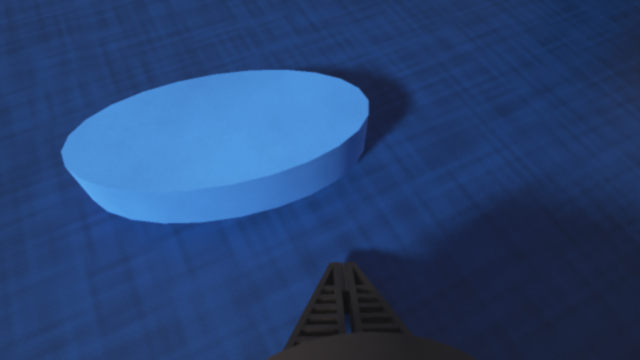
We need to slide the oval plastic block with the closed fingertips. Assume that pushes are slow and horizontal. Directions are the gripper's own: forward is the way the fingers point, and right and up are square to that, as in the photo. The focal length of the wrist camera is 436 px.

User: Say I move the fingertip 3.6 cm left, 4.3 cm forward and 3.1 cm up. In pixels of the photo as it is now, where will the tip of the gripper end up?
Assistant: (256, 163)

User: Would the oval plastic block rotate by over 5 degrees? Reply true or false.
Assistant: true
